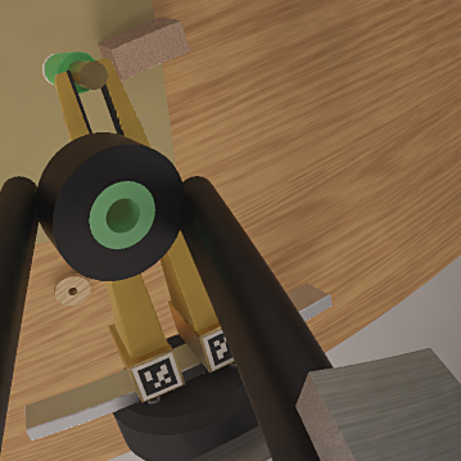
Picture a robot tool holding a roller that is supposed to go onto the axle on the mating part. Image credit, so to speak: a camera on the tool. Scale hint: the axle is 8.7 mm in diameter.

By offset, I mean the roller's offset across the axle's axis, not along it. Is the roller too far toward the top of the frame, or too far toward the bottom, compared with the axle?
Too far toward the bottom
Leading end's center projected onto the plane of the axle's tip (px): (89, 182)
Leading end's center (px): (98, 195)
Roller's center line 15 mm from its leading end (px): (119, 212)
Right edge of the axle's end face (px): (107, 75)
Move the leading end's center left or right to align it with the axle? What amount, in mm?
Right, 1.3 mm
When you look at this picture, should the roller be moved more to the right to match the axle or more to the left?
right
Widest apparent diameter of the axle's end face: 28 px
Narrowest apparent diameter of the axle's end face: 28 px
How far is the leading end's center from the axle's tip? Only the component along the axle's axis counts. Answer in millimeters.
Unclear when looking along the axis: about 3 to 19 mm. A look from the side would settle it.
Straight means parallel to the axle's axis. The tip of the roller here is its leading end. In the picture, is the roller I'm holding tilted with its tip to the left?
Yes
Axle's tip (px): (93, 75)
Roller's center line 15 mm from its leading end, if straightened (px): (109, 212)
